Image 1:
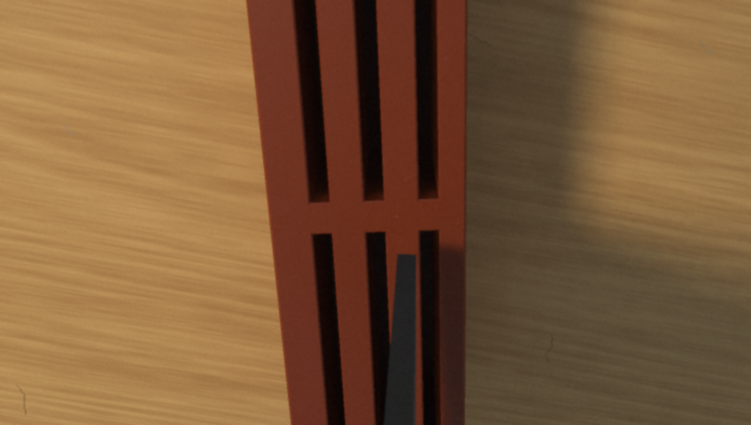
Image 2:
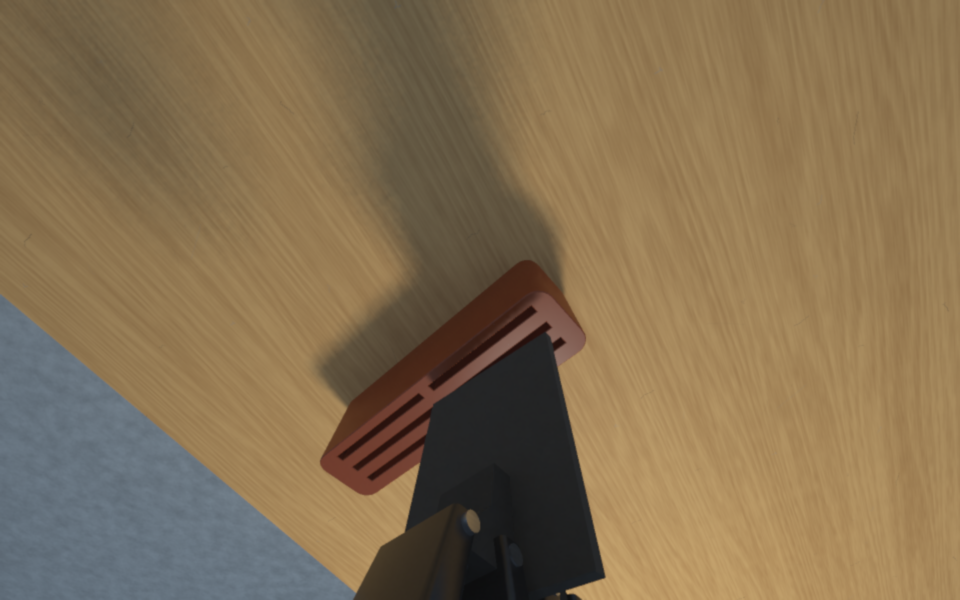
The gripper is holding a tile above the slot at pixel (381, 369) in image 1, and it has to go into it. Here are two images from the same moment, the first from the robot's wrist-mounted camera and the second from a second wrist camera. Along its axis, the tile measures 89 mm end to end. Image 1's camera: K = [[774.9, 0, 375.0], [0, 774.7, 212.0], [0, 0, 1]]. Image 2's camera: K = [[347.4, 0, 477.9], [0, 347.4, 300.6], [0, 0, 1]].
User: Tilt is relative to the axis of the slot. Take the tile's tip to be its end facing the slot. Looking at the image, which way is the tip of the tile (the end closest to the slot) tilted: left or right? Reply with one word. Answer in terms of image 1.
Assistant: right
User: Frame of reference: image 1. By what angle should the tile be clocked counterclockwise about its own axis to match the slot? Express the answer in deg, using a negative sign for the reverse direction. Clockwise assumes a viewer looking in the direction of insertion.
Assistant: 1
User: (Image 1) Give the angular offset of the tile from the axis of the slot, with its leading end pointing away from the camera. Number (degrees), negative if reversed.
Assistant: 5
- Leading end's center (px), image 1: (407, 402)
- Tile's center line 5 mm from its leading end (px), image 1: (406, 416)
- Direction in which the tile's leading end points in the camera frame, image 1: [0.06, -0.32, 0.94]
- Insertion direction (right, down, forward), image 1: [0.01, -0.40, 0.92]
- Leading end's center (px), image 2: (487, 372)
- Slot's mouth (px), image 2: (494, 365)
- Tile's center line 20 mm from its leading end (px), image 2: (486, 404)
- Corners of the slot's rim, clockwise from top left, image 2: (443, 399), (546, 321), (551, 327), (448, 403)
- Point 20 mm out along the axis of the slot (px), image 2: (495, 390)
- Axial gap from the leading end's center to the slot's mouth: 12.3 mm
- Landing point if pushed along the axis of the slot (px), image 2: (487, 358)
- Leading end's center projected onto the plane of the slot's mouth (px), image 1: (405, 368)
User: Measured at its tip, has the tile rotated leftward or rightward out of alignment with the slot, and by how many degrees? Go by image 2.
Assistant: Rightward, 2°
